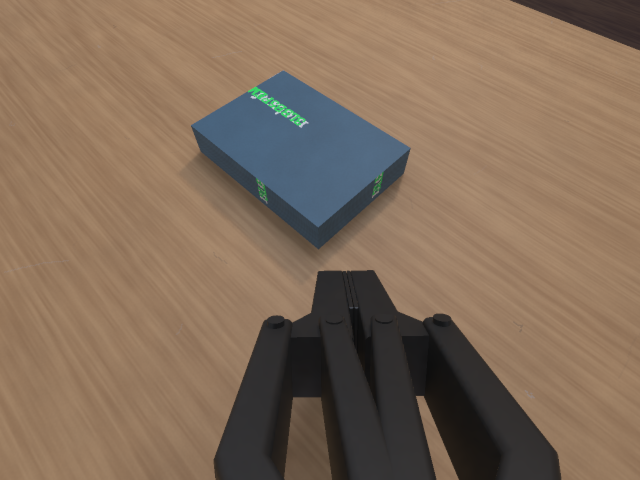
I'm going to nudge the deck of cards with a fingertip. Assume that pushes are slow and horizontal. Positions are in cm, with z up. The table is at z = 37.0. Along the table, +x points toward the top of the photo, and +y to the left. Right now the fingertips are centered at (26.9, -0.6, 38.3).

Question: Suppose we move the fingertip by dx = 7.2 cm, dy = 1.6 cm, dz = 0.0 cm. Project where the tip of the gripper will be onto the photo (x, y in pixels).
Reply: (308, 156)

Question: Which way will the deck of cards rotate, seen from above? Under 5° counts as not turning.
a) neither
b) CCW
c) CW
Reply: a

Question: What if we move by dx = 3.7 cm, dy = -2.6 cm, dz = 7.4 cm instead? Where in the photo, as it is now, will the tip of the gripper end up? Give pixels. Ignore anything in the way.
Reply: (452, 48)

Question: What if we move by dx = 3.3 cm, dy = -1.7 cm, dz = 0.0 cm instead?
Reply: (382, 222)
